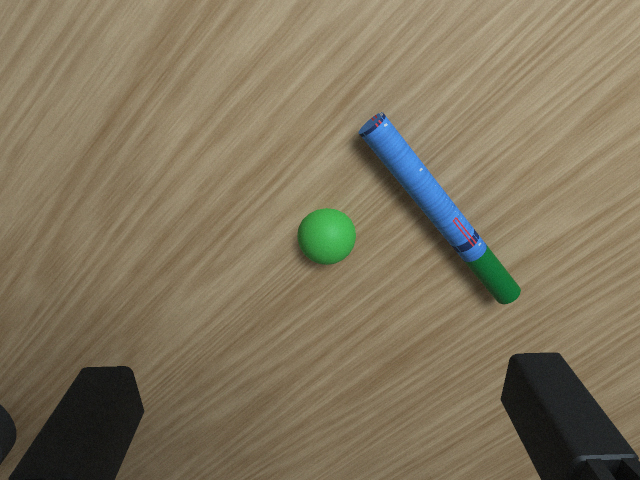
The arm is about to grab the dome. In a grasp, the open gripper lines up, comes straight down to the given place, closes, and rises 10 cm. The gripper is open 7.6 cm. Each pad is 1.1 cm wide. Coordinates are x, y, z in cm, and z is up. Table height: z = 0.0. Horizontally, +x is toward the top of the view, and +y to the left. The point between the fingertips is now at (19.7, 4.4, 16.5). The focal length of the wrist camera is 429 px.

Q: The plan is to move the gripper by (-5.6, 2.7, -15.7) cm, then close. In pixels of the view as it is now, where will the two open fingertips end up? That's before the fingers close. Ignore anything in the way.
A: (206, 259) and (334, 255)

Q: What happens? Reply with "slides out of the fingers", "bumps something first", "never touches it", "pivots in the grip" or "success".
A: bumps something first

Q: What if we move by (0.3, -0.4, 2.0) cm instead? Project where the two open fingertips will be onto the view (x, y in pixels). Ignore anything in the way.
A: (116, 468) and (581, 452)
